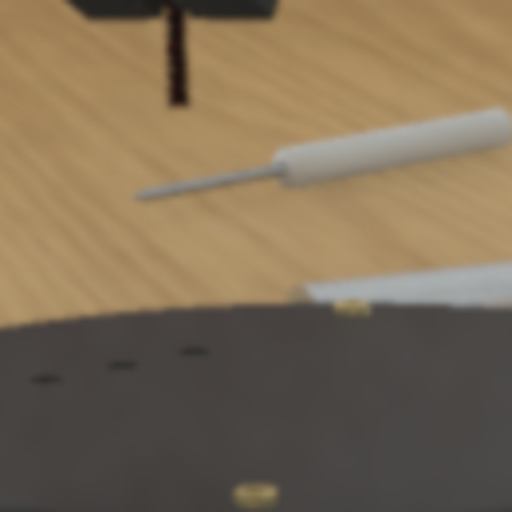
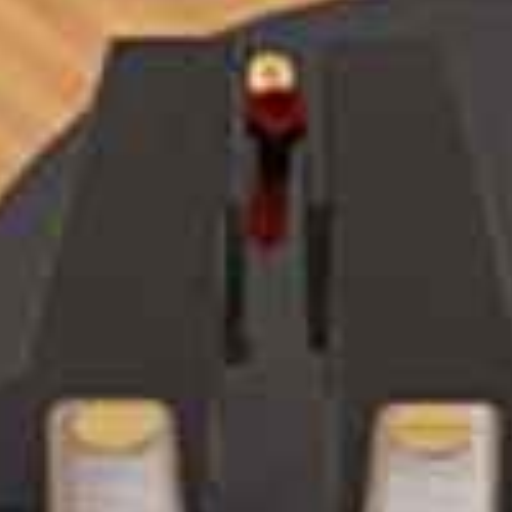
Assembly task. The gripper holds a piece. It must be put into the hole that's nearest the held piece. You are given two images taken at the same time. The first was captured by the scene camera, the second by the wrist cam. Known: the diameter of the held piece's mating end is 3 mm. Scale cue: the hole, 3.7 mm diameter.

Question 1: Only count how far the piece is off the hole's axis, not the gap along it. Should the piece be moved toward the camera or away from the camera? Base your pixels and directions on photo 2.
away from the camera

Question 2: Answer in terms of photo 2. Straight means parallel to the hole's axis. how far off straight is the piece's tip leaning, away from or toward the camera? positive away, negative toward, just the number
-3°

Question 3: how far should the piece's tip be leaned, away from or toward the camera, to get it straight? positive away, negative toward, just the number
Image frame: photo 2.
+3°

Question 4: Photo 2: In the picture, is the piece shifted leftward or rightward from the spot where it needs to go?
It's shifted rightward.
